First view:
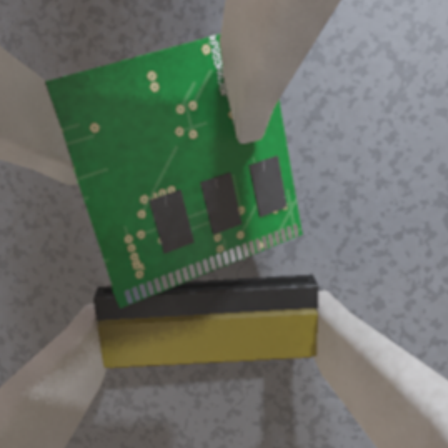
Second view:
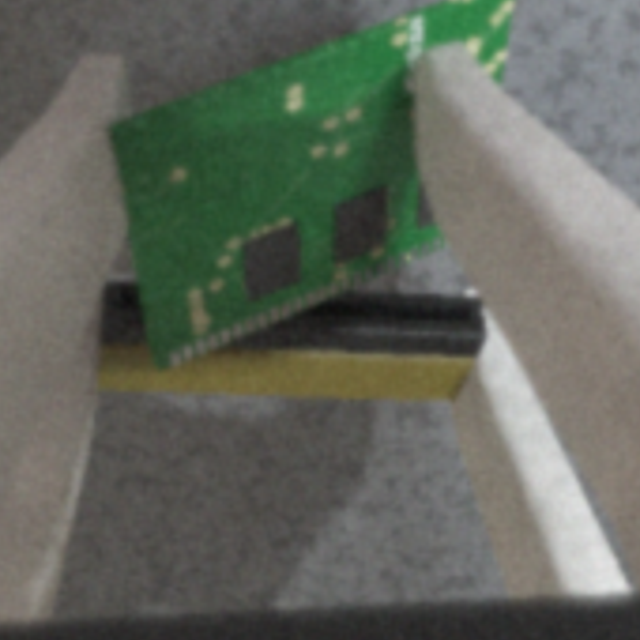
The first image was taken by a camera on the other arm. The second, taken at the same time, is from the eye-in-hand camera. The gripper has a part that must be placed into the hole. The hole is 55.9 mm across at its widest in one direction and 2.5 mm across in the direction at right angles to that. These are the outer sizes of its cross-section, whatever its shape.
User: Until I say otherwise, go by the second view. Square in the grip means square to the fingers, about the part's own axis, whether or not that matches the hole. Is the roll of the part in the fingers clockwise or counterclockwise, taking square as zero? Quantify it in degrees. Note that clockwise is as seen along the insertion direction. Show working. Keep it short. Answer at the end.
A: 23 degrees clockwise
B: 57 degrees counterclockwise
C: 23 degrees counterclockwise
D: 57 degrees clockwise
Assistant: Across its leading end, its midline runs from (160, 366) to (472, 231)
Square in the fingers, that would run from (149, 304) to (496, 287)
So it's rolled about 23° counterclockwise
=> C

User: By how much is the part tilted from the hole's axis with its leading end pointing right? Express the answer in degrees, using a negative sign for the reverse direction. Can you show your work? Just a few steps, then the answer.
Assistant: Leading end at (322, 296)
50 mm back along its center line: (321, 83)
If it were straight, that would be at (390, 87)
The difference has a component of 67.5 px left
At about 8.02 px/mm, that's 67.5 / 8.02 = 8.4 mm
Its back end leans asin(8.4 / 50) = 10° that way, so its leading end points right
=> 10

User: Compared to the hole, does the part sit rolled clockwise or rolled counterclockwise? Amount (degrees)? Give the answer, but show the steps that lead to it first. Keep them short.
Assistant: Across its leading end, its midline runs from (160, 366) to (472, 231)
Matched to the hole, that would run from (149, 304) to (496, 287)
So it's rolled about 23° counterclockwise
=> Counterclockwise, 23 degrees

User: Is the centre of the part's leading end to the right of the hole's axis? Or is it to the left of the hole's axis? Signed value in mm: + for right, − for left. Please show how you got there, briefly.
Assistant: Leading end at (322, 296), hole at (298, 307)
Gap along the axis ≈ 5.2 mm
Pushed straight in, it lands at (317, 313)
Its miss has a component of 19.9 px right
Scale that way ≈ 6.43 px/mm
Offset = 19.9 / 6.43 = 3.1 mm
=> 3.1
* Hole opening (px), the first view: (205, 285)
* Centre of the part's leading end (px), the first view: (215, 269)
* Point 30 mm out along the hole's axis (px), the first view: (198, 178)
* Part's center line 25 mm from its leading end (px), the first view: (193, 180)
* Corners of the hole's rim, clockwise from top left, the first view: (104, 289), (306, 277), (308, 281), (102, 293)
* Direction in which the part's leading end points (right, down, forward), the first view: [0.24, 0.89, 0.38]
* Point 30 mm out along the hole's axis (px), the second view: (331, 196)
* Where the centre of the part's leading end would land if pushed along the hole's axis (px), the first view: (215, 286)
